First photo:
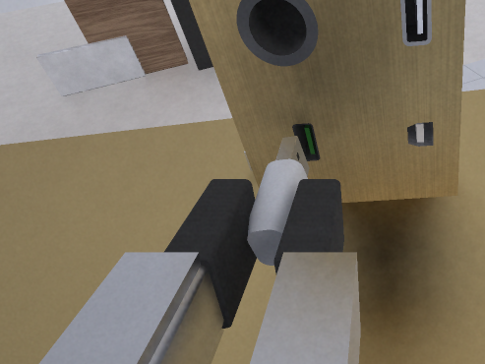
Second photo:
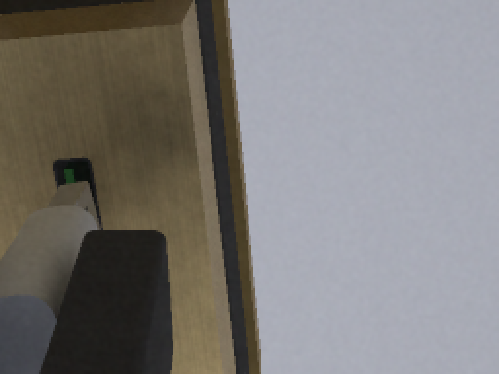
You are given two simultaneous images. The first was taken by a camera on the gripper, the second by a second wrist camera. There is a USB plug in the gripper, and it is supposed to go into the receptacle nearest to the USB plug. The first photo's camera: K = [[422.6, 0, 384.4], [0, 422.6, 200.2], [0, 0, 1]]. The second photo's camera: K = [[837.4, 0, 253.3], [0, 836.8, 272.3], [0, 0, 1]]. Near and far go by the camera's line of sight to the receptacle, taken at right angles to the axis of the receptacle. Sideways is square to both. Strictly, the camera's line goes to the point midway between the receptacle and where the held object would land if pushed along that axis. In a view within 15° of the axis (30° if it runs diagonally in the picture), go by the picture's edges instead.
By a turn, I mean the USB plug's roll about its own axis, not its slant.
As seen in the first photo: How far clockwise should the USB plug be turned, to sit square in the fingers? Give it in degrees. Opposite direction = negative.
9.9
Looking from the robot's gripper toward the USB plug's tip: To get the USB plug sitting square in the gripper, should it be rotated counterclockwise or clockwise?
clockwise
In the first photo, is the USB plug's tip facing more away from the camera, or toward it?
away
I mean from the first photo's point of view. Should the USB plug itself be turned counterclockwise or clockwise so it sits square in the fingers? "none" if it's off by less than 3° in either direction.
clockwise
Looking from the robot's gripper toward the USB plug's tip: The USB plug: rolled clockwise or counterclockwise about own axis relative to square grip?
counterclockwise
